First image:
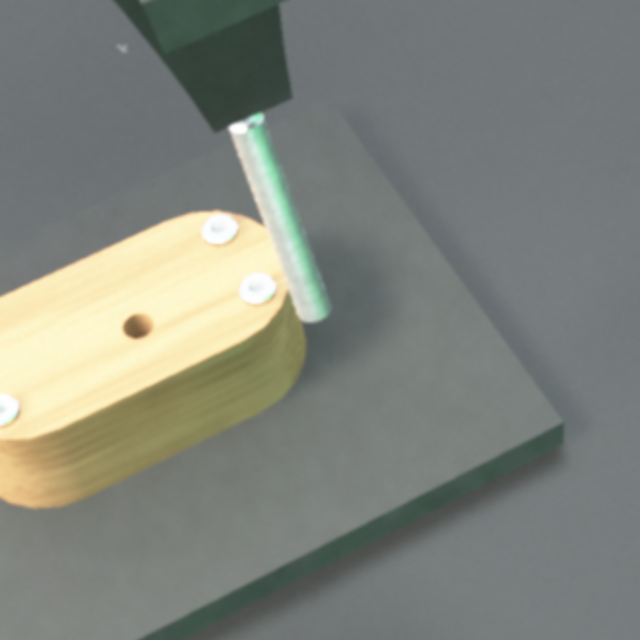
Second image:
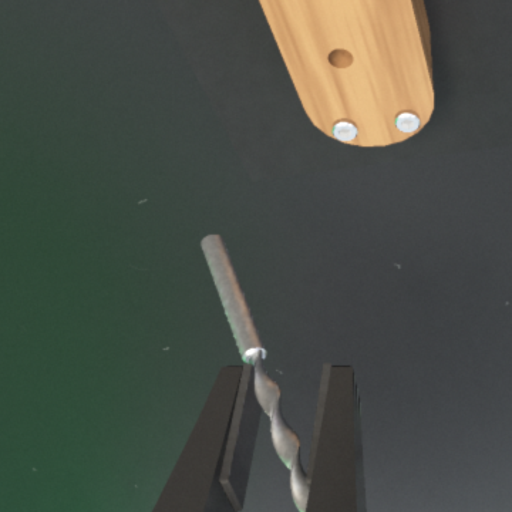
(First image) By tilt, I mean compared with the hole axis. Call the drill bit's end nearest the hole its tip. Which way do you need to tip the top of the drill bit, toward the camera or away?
toward
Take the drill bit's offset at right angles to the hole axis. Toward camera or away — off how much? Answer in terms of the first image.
20 mm toward the camera.
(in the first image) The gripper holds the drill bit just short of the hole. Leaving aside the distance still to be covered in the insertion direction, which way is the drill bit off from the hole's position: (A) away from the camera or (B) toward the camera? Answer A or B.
B
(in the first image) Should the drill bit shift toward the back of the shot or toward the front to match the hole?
Toward the back
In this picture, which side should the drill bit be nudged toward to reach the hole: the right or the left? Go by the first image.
It should be nudged toward the left.
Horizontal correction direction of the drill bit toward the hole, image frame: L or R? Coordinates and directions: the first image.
L
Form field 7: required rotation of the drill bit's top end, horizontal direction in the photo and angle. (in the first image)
Right, 6°
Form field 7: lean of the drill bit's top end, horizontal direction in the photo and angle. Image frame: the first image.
Left, 6°
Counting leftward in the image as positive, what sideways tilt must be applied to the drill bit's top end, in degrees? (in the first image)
-6°
